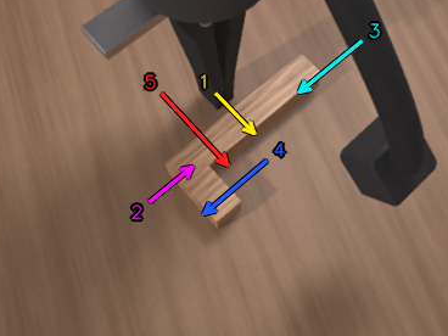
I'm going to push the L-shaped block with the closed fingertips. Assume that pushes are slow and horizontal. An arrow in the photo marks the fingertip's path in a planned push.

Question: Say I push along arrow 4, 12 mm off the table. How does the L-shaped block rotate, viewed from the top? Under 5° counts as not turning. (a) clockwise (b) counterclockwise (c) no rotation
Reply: a
